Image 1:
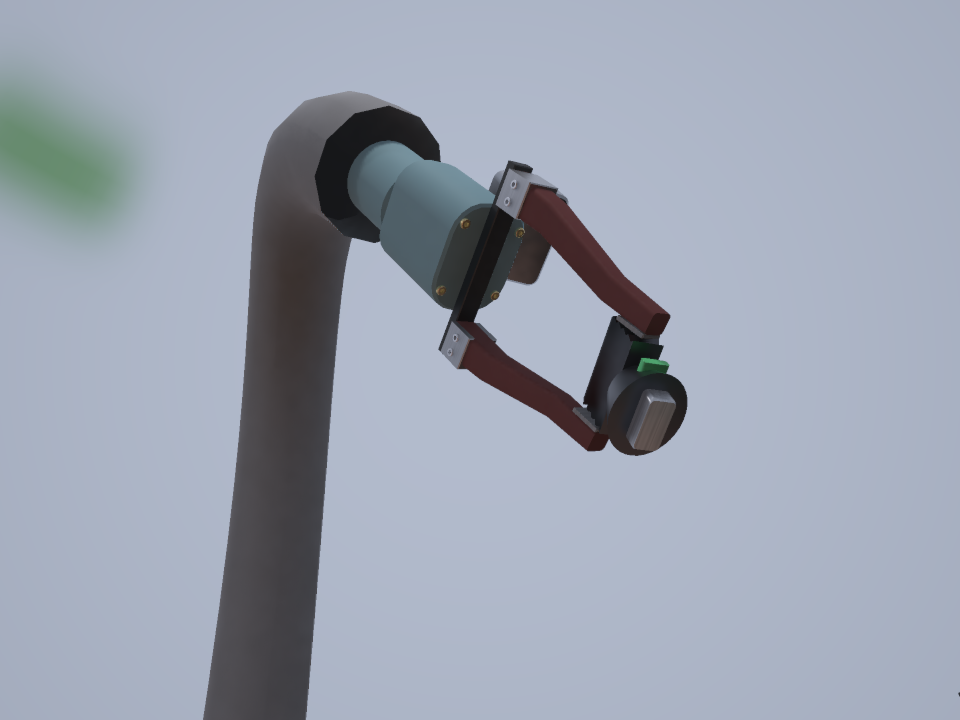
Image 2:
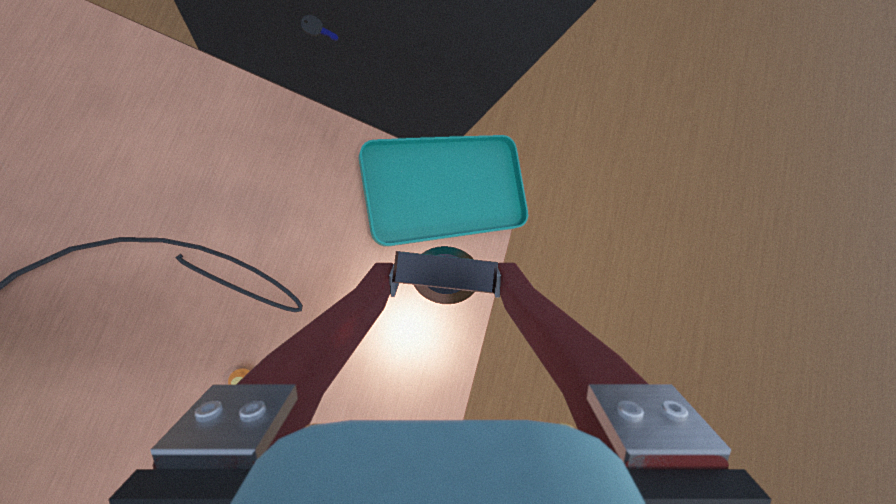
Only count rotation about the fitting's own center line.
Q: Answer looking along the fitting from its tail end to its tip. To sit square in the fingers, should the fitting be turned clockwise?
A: No
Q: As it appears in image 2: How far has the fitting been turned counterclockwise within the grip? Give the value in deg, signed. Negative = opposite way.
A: -6.3
